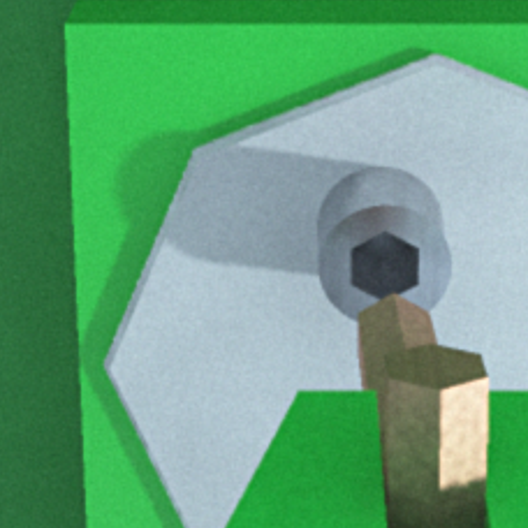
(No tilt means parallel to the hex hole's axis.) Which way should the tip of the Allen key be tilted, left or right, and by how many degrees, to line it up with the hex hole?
Right, 2 degrees

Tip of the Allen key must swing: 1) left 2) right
2

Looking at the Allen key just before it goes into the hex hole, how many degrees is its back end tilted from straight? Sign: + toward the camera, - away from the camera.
+5°
